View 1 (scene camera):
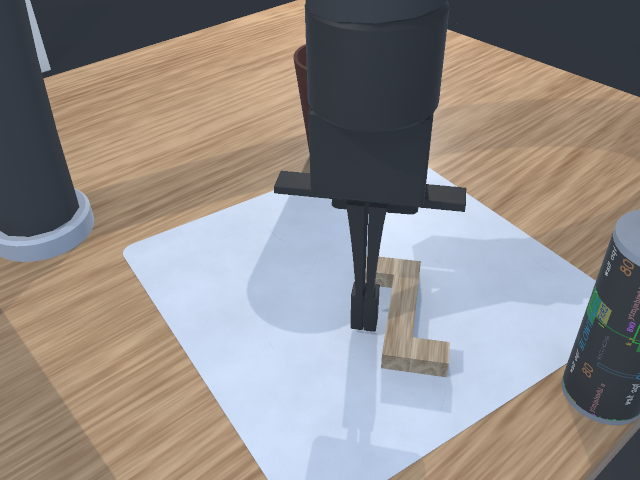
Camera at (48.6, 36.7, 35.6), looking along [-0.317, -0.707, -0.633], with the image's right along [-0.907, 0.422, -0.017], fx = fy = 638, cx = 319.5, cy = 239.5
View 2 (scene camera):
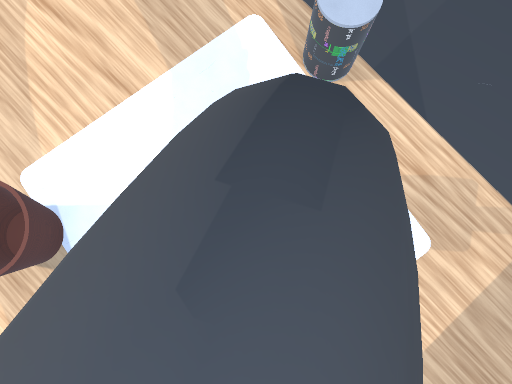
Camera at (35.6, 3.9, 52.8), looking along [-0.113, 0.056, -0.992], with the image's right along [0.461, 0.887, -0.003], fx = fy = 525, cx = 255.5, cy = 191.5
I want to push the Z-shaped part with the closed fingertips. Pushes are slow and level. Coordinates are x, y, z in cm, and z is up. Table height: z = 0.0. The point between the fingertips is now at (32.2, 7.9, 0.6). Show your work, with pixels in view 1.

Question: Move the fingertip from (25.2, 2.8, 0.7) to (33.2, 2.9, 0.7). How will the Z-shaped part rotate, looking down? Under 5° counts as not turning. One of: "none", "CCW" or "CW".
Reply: Center of mass: (402, 311)
Path: (409, 254) to (323, 283)
Looking along the push, its line passes 5.4 cm right of the center of mass.
Pushing on the right turns it counterclockwise.
Answer: CCW
